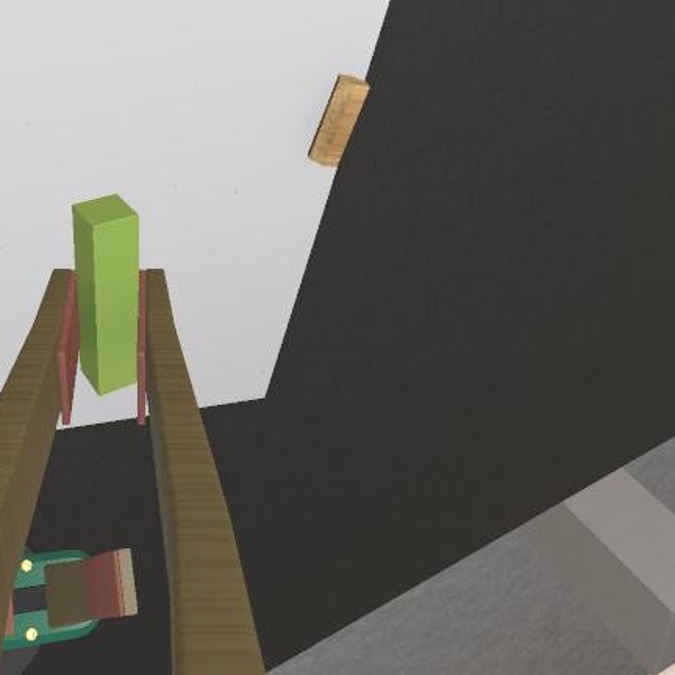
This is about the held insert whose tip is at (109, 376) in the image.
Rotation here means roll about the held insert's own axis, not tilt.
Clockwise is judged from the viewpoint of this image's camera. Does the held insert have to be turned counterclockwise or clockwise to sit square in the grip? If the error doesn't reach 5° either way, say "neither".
Clockwise
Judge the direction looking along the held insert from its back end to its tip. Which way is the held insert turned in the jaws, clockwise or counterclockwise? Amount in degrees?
Counterclockwise, 29°
